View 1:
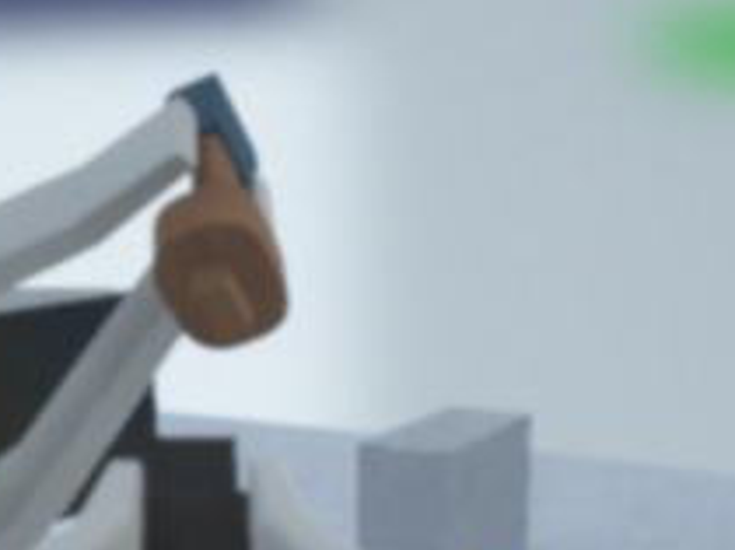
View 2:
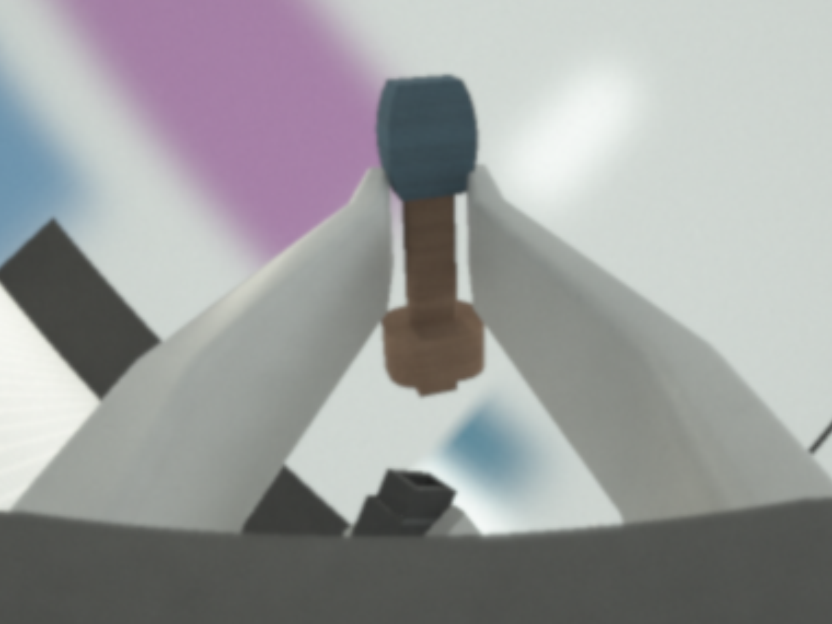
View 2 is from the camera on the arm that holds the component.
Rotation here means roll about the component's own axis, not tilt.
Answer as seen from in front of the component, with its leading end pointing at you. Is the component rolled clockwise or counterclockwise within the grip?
Clockwise
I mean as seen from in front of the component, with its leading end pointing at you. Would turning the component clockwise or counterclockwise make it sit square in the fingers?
Counterclockwise
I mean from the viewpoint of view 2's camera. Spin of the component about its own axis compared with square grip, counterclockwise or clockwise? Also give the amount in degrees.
Counterclockwise, 17 degrees
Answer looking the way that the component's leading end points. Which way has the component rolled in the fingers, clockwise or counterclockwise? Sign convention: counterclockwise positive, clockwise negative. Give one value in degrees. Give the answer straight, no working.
17
